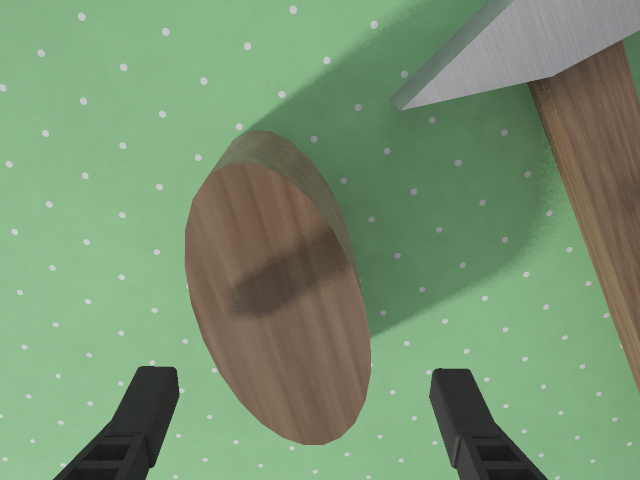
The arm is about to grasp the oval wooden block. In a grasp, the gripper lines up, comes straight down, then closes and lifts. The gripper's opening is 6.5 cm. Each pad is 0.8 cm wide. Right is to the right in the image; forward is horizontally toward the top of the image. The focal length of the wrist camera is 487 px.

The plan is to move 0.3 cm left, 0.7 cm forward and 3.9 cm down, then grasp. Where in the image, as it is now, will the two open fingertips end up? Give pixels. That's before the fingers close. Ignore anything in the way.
[198, 283] and [397, 285]

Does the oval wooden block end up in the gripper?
Yes.

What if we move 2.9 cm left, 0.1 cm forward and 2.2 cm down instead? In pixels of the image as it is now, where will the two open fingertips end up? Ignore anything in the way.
[99, 332] and [318, 334]

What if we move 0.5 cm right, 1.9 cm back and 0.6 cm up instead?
[200, 454] and [447, 454]
